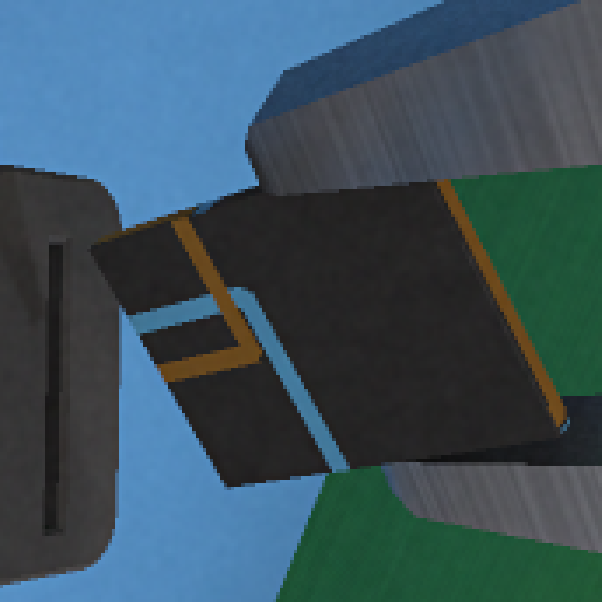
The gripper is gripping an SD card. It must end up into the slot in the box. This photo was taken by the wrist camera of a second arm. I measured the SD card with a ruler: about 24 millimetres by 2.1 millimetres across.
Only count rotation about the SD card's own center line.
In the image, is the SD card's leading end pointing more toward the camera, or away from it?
Away
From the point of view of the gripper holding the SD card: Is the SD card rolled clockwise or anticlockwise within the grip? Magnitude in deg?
9° clockwise
